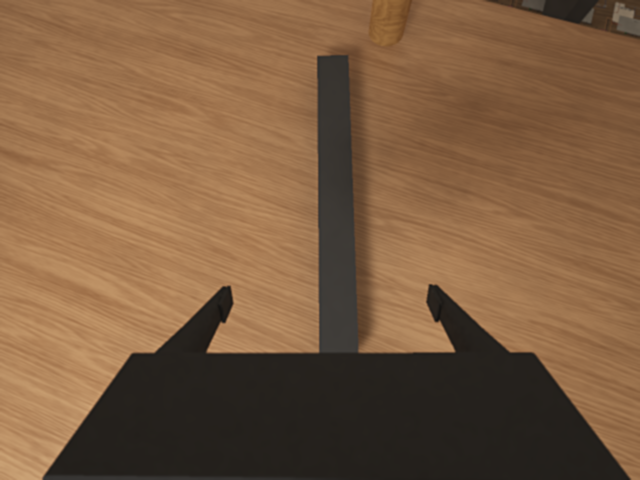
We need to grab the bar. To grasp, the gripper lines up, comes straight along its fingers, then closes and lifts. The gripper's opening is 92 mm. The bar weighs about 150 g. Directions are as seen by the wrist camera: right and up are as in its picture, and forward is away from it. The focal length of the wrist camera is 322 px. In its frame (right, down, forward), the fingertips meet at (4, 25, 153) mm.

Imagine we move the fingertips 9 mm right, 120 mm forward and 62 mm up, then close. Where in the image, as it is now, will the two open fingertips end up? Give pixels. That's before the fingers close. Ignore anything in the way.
(281, 197) and (390, 195)

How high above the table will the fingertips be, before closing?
12 mm

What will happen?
It's held firmly, and lifts cleanly.

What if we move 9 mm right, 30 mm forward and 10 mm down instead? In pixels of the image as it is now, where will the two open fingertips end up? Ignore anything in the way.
(262, 302) and (425, 302)

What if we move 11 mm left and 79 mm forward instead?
(246, 275) and (374, 274)

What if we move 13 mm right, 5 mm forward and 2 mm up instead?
(260, 288) and (449, 286)

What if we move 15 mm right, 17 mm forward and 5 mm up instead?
(269, 278) and (444, 277)

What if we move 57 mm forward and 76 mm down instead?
(256, 395) and (397, 395)

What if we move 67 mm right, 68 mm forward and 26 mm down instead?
(357, 314) and (492, 314)

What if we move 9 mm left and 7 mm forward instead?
(217, 291) and (403, 290)

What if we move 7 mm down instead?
(232, 308) and (427, 307)
